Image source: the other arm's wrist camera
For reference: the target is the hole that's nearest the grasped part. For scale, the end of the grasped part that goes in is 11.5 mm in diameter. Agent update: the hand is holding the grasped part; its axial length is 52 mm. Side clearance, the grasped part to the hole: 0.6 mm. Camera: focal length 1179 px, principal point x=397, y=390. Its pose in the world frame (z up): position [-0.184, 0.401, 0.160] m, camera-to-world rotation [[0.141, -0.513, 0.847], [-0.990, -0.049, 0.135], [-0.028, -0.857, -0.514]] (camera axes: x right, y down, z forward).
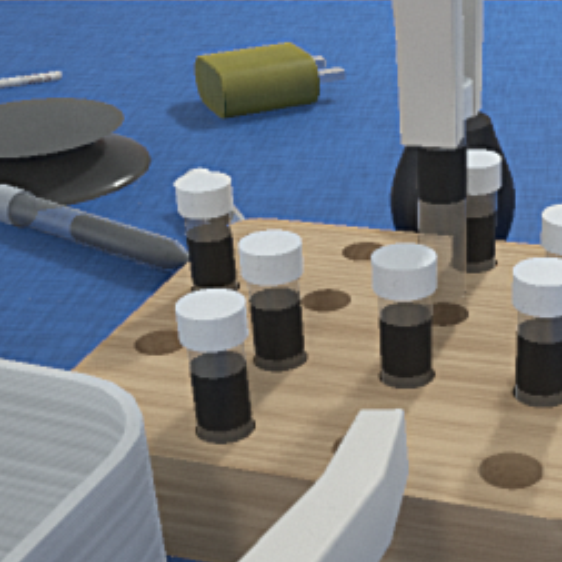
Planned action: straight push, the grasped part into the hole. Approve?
Yes. It's lined up and straight, so push it straight in.

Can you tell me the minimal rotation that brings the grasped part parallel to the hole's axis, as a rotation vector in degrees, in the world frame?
[0, 0, 0]

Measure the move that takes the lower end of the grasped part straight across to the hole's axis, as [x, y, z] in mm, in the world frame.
[0.0, 0.0, 0.0]

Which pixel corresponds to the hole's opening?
x=443, y=313

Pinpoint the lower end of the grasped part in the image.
x=443, y=293

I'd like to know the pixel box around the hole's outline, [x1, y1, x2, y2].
[417, 302, 468, 325]

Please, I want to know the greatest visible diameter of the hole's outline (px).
51

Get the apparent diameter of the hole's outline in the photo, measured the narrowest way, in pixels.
24

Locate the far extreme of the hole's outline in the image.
x=443, y=302

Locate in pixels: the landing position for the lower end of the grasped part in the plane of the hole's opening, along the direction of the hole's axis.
x=443, y=313

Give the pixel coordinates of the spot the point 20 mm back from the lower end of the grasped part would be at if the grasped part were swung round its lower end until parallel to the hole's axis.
x=442, y=217

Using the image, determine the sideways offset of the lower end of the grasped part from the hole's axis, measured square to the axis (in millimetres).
0.0
